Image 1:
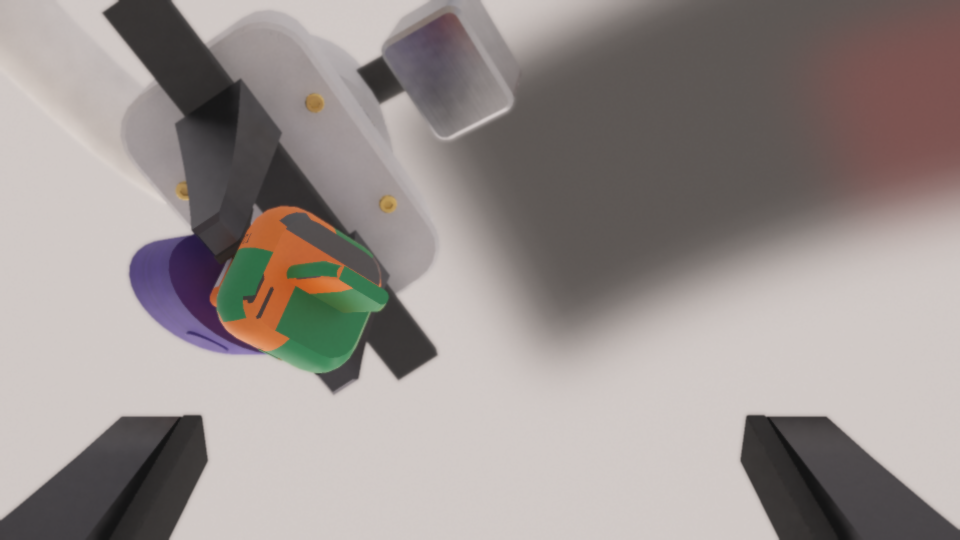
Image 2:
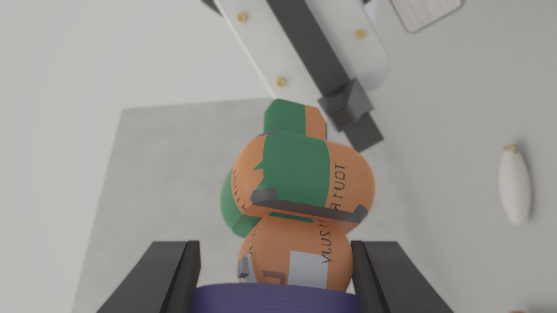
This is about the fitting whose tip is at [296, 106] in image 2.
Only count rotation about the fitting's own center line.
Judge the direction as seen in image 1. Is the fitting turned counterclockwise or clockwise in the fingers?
counterclockwise
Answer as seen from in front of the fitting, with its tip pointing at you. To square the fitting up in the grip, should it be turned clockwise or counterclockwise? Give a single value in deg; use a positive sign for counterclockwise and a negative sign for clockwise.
-20
